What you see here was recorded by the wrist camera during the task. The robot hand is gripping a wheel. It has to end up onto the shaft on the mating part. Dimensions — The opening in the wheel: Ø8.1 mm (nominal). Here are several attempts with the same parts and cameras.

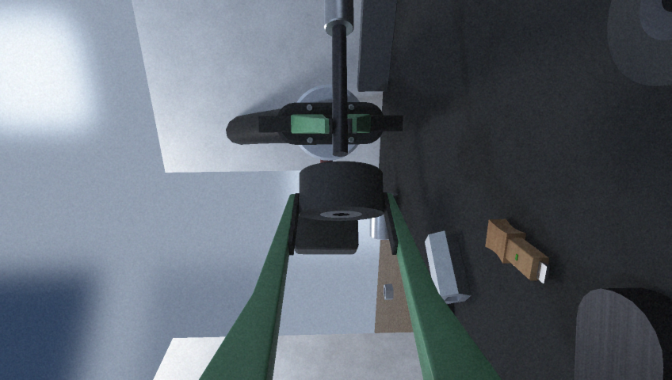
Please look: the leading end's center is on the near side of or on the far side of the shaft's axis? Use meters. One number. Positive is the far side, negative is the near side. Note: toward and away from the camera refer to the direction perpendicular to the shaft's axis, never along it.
0.0001
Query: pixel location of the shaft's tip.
(340, 154)
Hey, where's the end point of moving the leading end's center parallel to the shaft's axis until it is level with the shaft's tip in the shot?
(340, 154)
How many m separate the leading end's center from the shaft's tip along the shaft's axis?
0.0095 m

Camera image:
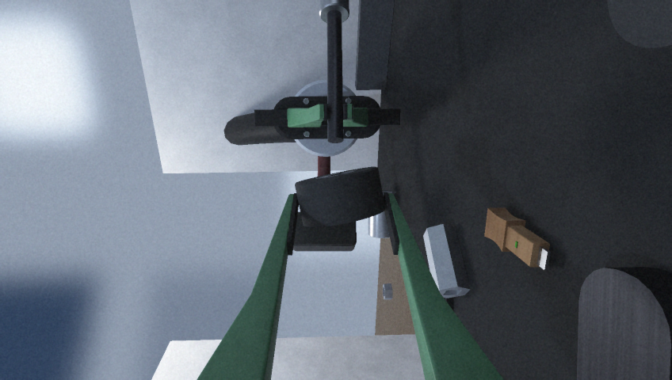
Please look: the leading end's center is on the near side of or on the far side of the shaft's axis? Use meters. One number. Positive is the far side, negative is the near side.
0.0015
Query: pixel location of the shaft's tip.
(335, 140)
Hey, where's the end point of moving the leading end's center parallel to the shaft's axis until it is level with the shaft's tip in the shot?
(335, 141)
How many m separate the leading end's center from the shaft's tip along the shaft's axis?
0.0163 m

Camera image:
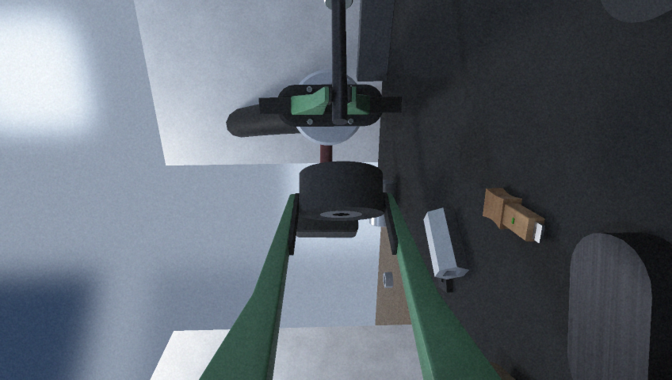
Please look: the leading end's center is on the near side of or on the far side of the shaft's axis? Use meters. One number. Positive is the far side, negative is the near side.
0.0000
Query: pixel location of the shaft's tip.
(340, 122)
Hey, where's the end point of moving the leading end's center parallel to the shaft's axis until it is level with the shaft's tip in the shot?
(340, 122)
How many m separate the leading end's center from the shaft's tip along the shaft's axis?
0.0261 m

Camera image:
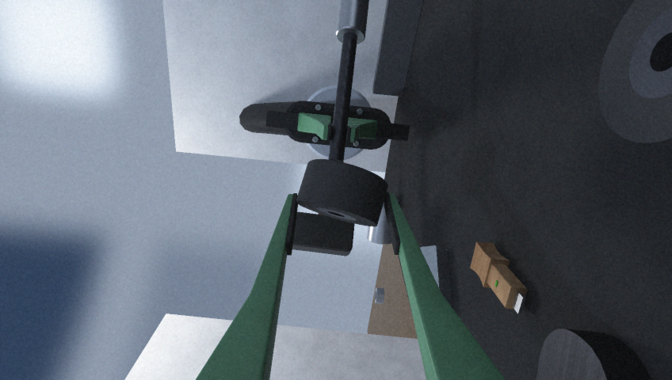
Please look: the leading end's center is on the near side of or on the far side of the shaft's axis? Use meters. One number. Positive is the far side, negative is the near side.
-0.0037
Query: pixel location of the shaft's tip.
(335, 161)
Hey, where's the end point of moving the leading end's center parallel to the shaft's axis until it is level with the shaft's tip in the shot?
(349, 160)
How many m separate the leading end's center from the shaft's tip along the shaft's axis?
0.0066 m

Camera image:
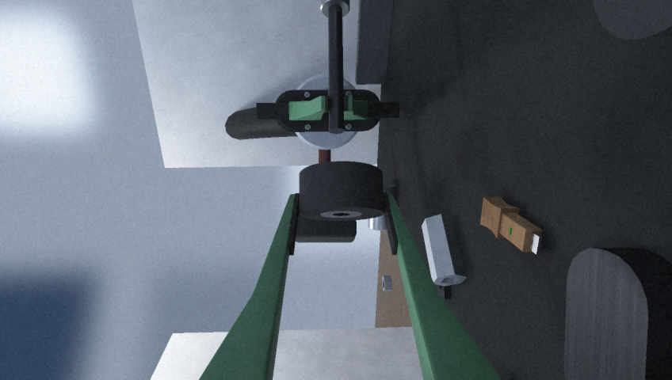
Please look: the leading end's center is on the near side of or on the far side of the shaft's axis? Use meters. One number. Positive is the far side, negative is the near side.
-0.0001
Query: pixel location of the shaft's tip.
(336, 131)
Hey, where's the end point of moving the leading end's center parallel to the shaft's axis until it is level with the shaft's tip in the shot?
(340, 130)
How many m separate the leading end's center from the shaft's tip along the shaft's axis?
0.0215 m

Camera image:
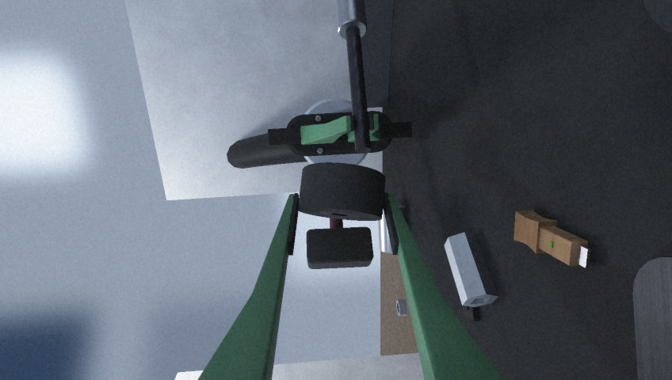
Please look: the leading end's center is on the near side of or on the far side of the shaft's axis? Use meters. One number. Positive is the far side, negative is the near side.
0.0016
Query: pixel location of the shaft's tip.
(363, 150)
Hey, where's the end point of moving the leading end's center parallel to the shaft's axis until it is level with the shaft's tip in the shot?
(342, 153)
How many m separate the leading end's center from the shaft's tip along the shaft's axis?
0.0101 m

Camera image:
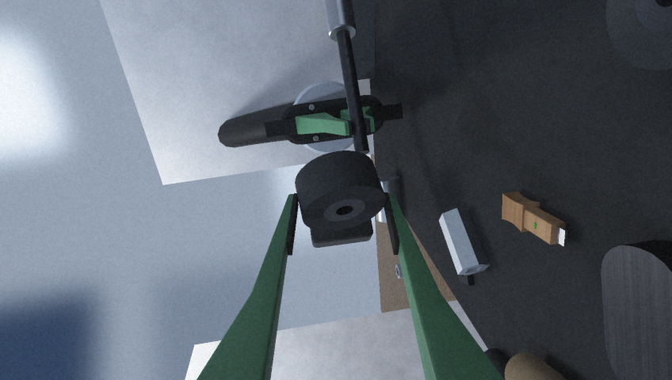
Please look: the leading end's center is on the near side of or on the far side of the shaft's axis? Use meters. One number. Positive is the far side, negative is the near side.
-0.0100
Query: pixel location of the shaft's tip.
(362, 152)
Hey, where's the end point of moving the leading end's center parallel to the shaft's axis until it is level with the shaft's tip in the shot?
(331, 152)
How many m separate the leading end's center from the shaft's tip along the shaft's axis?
0.0119 m

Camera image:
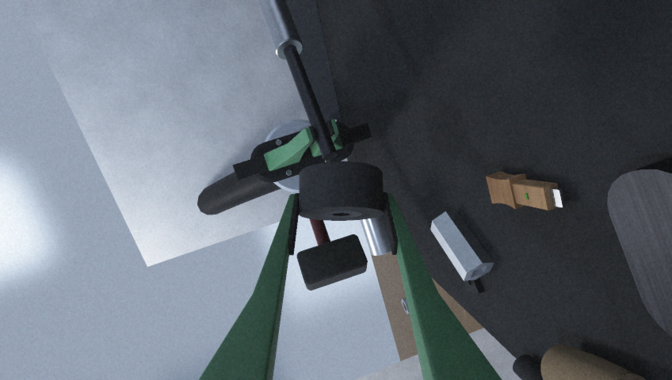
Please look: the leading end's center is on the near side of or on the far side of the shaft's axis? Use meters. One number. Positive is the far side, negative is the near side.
-0.0007
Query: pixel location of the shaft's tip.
(330, 156)
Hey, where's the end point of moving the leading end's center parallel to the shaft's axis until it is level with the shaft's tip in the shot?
(333, 154)
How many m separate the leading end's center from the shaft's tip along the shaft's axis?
0.0105 m
